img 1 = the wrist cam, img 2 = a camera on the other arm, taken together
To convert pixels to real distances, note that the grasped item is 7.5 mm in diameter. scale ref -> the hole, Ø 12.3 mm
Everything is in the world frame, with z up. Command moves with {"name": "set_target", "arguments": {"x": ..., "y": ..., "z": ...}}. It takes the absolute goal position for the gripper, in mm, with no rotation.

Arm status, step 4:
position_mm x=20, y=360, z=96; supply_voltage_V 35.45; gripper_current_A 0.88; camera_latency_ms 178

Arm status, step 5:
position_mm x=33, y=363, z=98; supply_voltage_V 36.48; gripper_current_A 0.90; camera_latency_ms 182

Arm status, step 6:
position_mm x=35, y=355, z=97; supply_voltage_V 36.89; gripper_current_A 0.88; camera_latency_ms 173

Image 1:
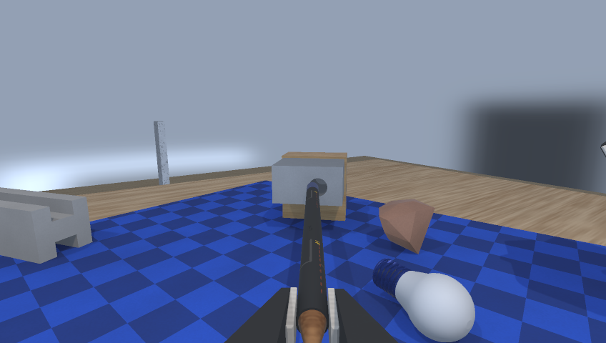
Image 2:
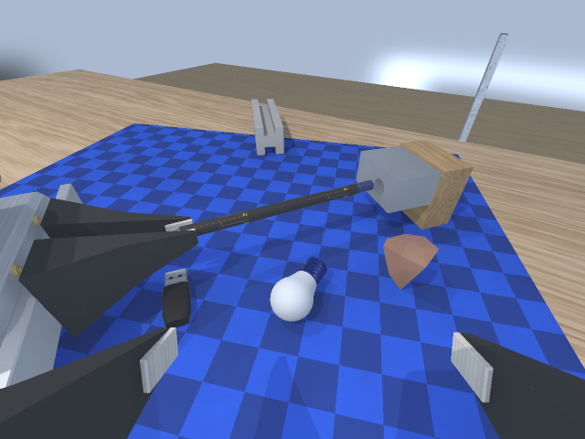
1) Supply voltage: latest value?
36.89 V
